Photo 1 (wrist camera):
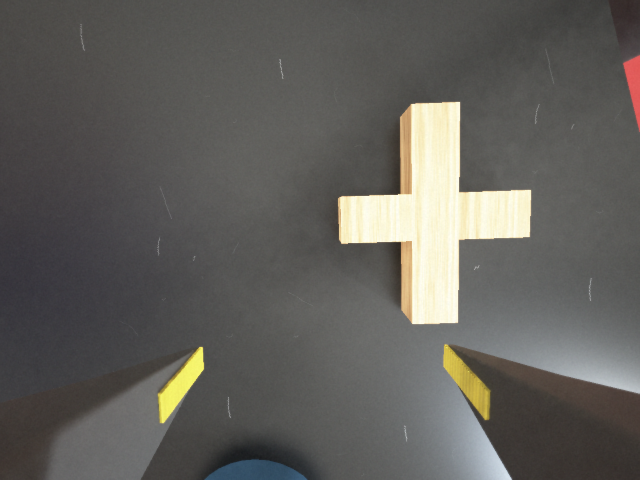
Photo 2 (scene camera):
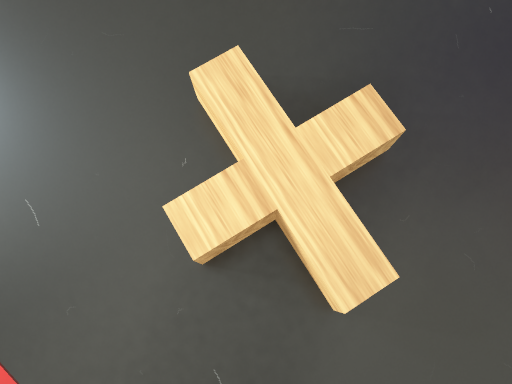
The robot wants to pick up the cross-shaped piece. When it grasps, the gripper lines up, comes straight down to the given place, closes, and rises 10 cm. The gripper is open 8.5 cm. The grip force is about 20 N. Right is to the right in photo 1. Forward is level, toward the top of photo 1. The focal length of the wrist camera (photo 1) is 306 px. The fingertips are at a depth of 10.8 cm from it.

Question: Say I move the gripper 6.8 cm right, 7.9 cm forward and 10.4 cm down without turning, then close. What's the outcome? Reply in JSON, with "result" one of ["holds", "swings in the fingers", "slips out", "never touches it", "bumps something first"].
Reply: {"result": "holds"}
